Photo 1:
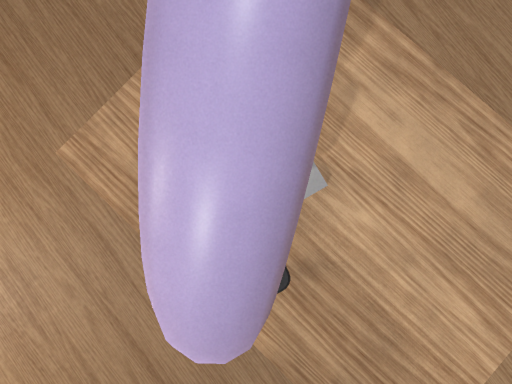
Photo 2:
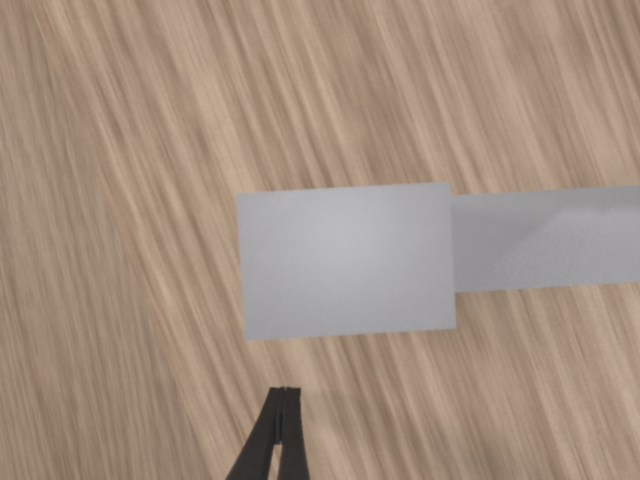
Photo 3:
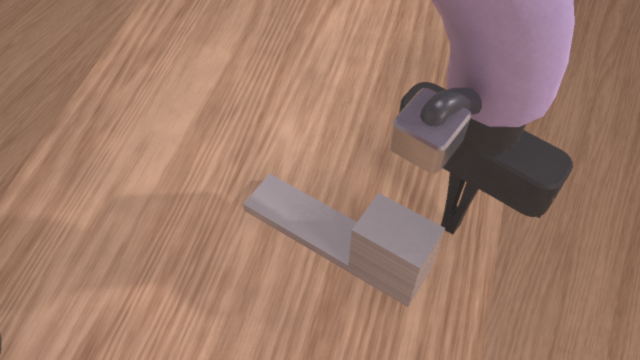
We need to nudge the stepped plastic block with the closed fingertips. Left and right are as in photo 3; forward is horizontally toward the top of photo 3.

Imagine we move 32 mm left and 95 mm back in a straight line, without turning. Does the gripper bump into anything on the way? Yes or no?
Yes
